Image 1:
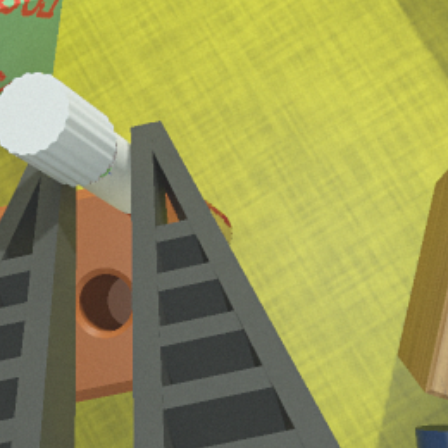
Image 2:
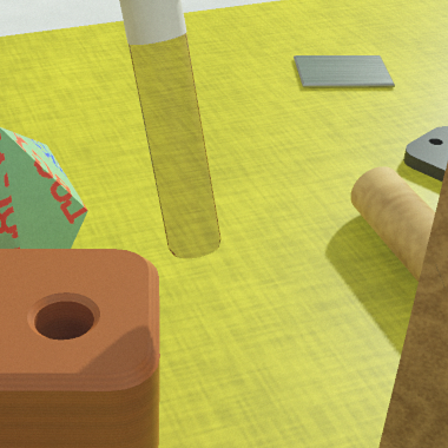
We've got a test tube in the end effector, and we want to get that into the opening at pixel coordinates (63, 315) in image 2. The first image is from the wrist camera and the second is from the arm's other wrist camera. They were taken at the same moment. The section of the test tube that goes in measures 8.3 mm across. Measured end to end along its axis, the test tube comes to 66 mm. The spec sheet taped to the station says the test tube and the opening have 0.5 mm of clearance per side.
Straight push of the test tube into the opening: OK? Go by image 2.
Not yet. Swing the test tube's tail end 11 degrees to the right and 13 degrees toward the viewer, pivoting on its leading end. Move the test tube 20 mm to the left and 6 mm toward the viewer. Then slide it straight in.
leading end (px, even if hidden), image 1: [209, 235]
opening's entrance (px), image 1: [104, 302]
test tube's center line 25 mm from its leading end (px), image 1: [153, 197]
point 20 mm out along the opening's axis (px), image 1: [82, 304]
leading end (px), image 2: [195, 248]
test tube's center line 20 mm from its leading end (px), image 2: [172, 123]
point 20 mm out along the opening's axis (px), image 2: [55, 206]
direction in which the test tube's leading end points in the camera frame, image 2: [0.19, 0.89, 0.41]
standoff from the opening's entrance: 8 mm
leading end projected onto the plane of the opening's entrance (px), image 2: [193, 288]
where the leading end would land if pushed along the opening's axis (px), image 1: [214, 236]
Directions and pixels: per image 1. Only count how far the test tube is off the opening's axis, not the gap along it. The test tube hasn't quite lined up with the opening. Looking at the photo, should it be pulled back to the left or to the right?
It should be pulled back to the left.
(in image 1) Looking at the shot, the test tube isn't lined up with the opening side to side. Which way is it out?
Right
